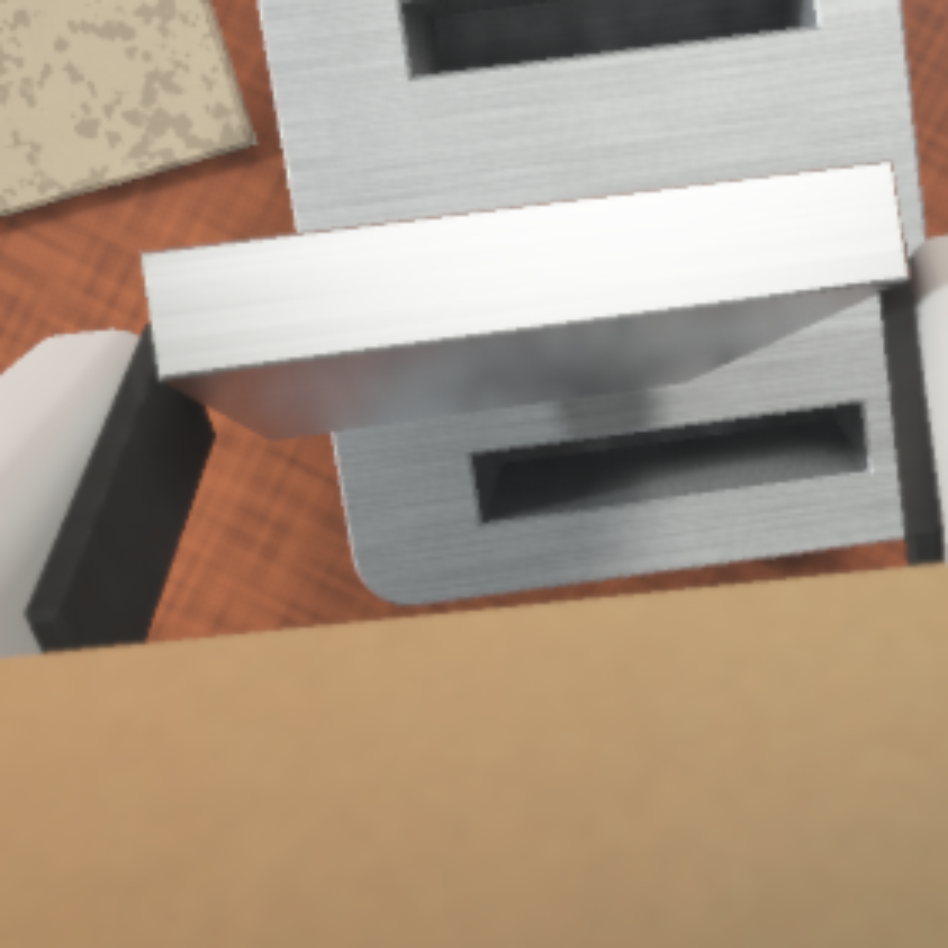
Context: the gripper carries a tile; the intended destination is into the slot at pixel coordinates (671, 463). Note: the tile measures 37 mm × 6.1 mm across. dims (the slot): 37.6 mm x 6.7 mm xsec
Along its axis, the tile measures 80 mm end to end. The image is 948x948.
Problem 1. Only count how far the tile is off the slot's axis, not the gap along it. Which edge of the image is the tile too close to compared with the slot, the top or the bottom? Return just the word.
top
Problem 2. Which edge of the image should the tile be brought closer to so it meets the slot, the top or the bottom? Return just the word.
bottom
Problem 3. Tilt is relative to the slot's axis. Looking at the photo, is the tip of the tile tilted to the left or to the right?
To the left.
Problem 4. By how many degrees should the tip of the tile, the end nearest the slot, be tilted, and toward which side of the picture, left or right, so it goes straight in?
7° to the right
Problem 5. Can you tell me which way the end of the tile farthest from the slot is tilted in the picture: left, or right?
Right
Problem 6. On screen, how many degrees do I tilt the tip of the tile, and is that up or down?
12°, up
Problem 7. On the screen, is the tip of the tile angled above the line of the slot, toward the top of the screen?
No
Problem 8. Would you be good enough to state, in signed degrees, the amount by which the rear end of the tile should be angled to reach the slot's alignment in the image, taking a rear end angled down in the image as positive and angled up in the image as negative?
+12°
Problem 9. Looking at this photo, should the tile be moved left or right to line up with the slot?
It should be moved right.
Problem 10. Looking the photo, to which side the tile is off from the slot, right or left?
Left
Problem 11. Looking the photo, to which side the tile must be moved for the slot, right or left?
Right
